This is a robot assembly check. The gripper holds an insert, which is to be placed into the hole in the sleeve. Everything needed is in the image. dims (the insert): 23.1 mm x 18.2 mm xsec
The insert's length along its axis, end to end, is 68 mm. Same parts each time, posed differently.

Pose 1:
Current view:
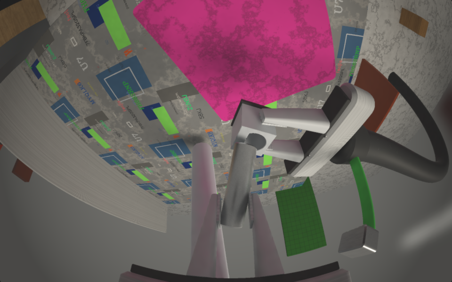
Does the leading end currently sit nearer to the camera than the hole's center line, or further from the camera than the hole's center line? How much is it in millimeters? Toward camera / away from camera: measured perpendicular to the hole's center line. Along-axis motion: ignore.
1.2 mm nearer

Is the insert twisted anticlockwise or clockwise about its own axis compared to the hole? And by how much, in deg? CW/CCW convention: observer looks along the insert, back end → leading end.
22° anticlockwise

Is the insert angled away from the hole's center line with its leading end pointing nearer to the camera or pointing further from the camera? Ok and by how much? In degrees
23° nearer

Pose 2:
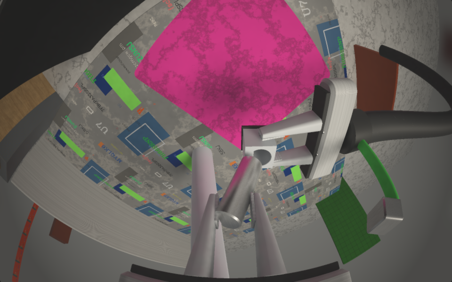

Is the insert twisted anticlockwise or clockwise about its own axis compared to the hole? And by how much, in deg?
16° anticlockwise

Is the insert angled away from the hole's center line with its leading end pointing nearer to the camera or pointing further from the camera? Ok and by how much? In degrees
9° further

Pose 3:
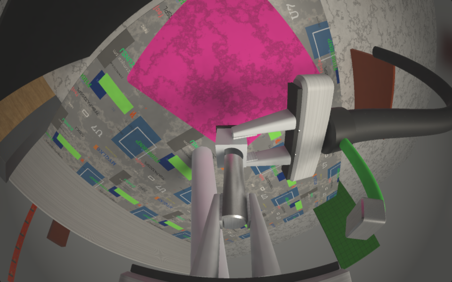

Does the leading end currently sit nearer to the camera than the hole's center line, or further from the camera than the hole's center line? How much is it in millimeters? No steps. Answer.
0.0 mm

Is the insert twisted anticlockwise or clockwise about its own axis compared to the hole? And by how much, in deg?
0°

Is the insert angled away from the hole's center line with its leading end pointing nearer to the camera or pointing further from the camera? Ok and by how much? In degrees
0°

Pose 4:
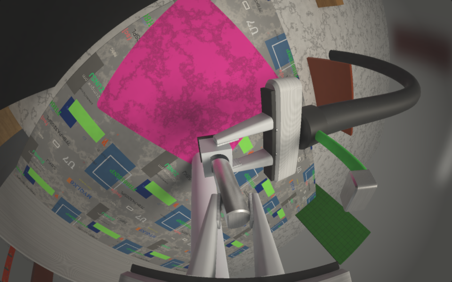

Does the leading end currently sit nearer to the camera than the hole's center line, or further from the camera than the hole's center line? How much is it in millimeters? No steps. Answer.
0.4 mm nearer

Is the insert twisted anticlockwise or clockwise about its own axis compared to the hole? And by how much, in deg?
0°

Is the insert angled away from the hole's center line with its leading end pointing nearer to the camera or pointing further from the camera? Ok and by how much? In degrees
0°

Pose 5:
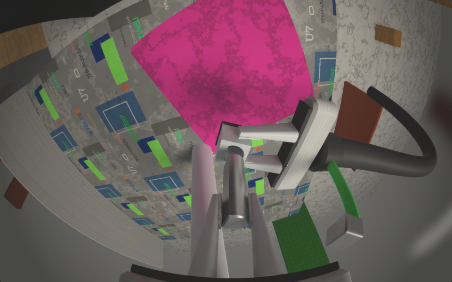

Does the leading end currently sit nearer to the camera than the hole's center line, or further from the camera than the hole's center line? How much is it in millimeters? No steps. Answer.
0.4 mm nearer

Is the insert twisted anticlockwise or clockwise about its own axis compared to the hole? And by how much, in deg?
2° clockwise

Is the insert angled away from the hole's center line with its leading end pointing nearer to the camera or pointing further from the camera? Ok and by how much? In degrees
0°

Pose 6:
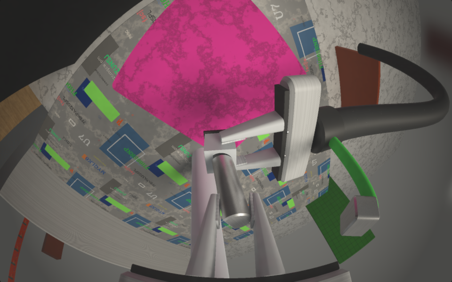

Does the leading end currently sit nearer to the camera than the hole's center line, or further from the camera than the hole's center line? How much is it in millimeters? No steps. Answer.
2.0 mm nearer

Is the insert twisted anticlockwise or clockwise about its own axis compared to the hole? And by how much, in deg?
24° anticlockwise

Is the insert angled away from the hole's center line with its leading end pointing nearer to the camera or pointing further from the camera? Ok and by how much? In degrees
1° further

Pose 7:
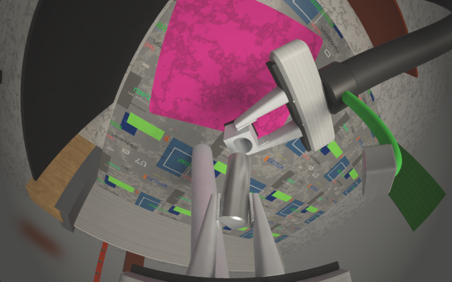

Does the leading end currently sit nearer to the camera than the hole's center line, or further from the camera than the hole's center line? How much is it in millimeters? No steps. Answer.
5.7 mm nearer

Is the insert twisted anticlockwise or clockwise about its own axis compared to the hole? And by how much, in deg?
4° anticlockwise

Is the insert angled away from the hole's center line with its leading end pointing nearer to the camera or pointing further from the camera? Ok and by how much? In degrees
2° nearer

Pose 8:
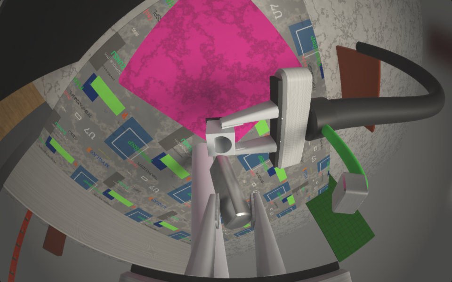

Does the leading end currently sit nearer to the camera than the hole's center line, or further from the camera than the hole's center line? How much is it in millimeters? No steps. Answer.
1.5 mm further

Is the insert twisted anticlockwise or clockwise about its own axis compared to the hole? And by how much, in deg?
27° clockwise

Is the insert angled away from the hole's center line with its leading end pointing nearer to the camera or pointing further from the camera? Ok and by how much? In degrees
1° further
